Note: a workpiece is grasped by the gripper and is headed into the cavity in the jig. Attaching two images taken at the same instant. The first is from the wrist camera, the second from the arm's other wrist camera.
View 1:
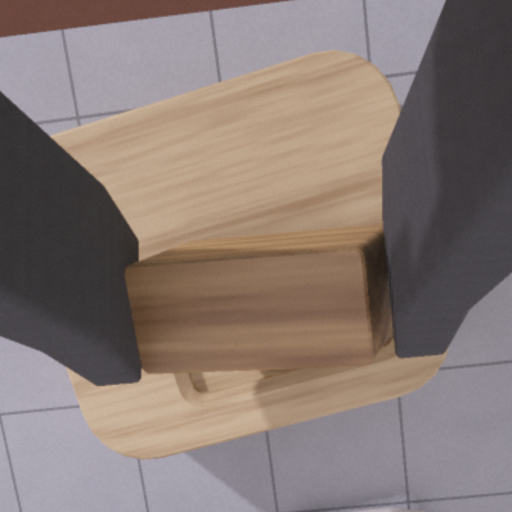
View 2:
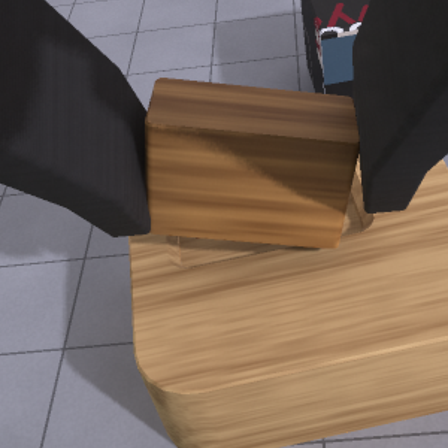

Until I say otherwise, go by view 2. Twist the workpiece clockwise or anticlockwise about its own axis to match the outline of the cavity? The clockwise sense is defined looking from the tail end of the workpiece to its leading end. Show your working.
Across its leading end, its midline runs from x=151, y=207 to x=336, y=223
Matched to the cavity, that would run from x=150, y=217 to x=334, y=214
So it's rolled about 10° clockwise
So: Anticlockwise

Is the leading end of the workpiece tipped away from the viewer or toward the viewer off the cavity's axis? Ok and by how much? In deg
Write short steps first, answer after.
If it were straight, the workpiece would be seen about 49° from end-on
It's seen about 52° from end-on
Its tail end leans 52 - 49 = 3° away from the viewer, so its leading end points toward the viewer
So: Toward, 3°

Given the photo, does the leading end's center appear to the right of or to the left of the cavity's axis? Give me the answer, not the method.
Left

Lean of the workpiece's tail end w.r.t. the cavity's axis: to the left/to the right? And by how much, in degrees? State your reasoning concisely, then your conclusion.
Leading end at x=244, y=215
20 mm back along its center line: x=254, y=121
If it were straight, that would be at x=226, y=127
The difference has a component of 28.1 px to the right
At about 5.95 px/mm, that's 28.1 / 5.95 = 4.7 mm
Its tail end leans asin(4.7 / 20) = 14° that way, so its leading end points to the left
So: Right, 14°

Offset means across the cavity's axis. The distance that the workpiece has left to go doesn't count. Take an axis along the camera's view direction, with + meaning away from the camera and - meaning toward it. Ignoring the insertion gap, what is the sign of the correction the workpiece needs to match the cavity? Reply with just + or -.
+

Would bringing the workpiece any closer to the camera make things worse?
Yes

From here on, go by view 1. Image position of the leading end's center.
x=290, y=282

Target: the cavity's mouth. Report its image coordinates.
x=279, y=323

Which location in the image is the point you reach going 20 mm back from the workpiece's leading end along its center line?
x=250, y=311

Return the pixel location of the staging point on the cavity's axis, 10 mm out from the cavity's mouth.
x=274, y=332

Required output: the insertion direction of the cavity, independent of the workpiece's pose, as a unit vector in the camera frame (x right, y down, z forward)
[0.06, -0.28, 0.96]

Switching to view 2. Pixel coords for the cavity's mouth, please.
x=265, y=212

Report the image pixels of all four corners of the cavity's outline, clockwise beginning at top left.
x=172, y=202, x=344, y=167, x=366, y=223, x=178, y=263

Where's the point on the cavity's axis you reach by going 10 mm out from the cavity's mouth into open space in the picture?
x=258, y=173

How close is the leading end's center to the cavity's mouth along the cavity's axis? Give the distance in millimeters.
6.1 mm

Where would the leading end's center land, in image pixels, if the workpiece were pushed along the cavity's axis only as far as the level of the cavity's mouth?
x=249, y=239

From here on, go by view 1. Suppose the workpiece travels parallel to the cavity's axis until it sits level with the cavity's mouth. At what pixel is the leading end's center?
x=293, y=279

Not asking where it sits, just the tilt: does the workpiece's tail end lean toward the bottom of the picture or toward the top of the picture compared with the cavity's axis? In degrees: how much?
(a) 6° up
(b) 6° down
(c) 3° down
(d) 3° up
b

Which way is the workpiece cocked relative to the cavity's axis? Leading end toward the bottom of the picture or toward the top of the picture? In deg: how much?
Up, 6°

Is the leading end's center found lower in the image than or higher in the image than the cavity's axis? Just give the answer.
Higher

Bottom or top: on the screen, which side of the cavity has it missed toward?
top
